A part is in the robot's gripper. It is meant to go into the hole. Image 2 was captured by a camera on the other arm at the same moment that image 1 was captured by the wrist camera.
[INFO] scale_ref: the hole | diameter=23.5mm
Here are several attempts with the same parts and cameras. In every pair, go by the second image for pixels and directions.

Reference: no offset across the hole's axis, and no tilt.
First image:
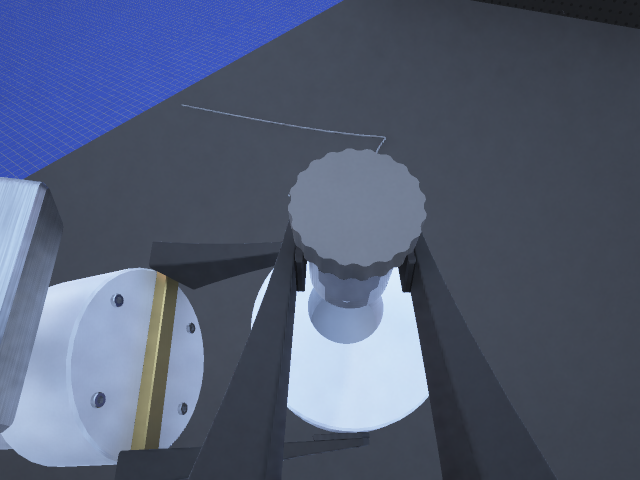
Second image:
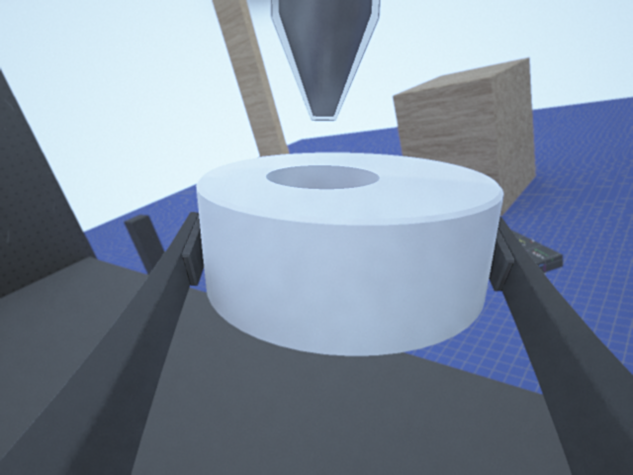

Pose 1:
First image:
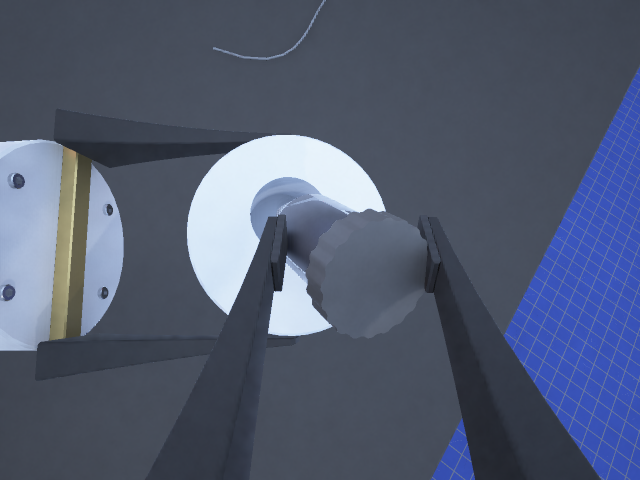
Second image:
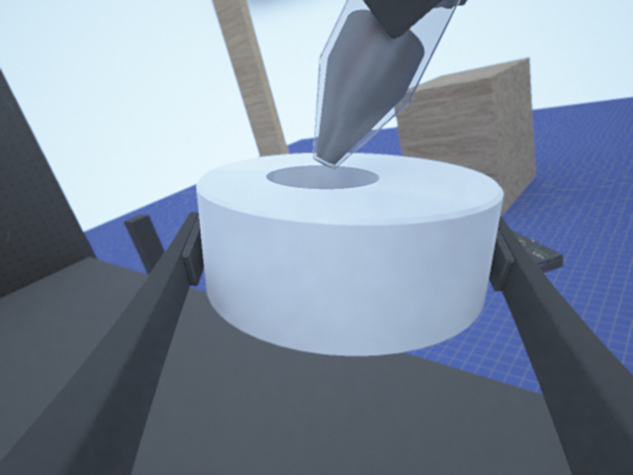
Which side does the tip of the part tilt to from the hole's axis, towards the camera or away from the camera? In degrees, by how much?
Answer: 17° towards
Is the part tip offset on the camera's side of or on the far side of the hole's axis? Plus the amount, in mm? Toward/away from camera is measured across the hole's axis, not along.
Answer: 2.1 mm to the camera's side

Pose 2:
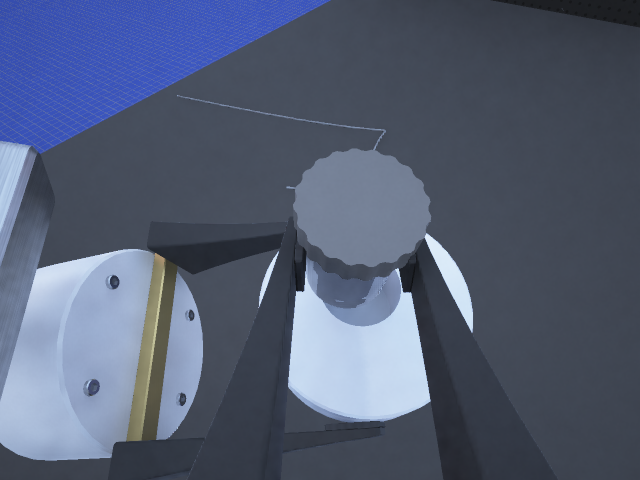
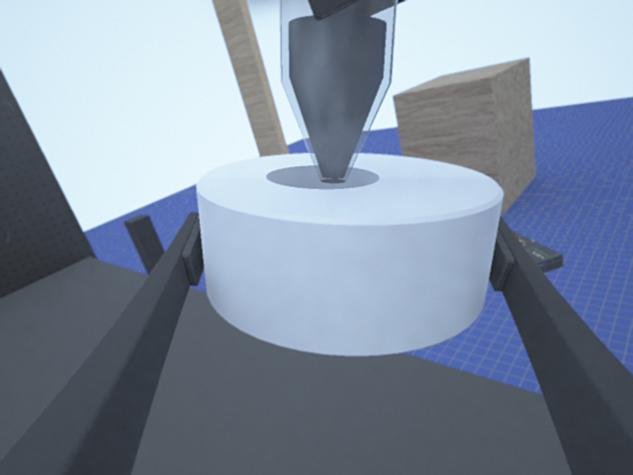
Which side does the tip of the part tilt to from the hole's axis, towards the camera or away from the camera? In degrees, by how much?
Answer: 2° towards
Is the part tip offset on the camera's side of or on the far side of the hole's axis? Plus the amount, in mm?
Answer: 6.1 mm to the camera's side
